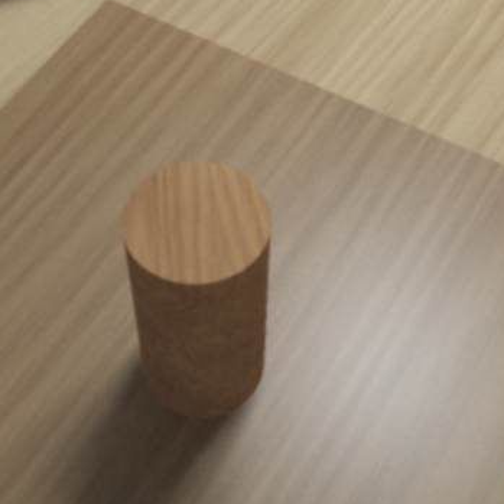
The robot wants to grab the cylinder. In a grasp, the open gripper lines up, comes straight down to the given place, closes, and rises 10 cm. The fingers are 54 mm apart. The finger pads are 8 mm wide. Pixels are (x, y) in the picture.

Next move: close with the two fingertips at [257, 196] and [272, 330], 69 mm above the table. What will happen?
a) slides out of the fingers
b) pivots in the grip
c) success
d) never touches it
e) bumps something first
a
